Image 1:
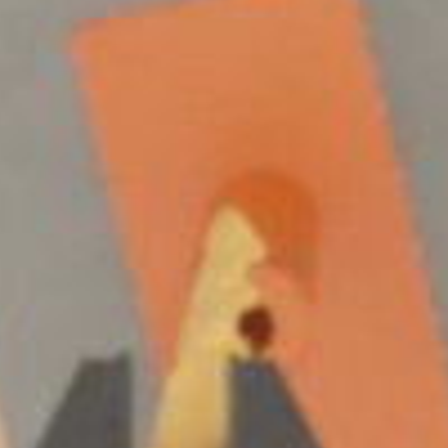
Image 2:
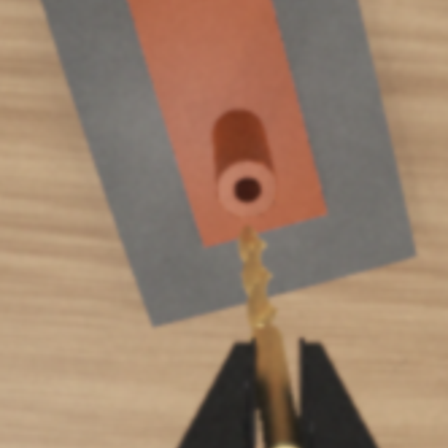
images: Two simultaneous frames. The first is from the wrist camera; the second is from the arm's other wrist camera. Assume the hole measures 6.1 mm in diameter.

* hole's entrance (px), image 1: (244, 328)
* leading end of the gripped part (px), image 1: (239, 233)
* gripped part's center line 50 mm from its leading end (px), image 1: (197, 426)
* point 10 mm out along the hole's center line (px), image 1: (238, 363)
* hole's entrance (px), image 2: (247, 190)
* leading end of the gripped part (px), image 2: (250, 235)
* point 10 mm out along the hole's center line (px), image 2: (250, 208)
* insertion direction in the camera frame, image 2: [-0.09, -0.30, 0.95]
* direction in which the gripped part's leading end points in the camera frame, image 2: [-0.09, -0.30, 0.95]
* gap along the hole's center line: 1.3 mm
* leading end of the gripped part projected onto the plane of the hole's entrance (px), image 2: (250, 232)
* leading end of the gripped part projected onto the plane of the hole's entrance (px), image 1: (239, 230)
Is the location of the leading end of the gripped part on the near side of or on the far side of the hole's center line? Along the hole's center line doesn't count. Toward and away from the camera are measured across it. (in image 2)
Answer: far side
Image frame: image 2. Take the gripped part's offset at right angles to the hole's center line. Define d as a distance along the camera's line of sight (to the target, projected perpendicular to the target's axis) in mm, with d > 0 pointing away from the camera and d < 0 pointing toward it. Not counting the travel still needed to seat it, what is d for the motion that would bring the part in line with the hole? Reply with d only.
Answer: -9.8
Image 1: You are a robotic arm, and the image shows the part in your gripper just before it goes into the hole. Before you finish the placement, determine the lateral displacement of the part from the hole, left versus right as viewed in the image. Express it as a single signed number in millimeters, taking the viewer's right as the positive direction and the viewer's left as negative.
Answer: -2.3 mm
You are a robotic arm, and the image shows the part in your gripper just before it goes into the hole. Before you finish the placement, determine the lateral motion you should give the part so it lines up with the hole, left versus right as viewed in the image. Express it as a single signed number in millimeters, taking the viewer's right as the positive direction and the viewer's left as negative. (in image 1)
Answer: +2.3 mm
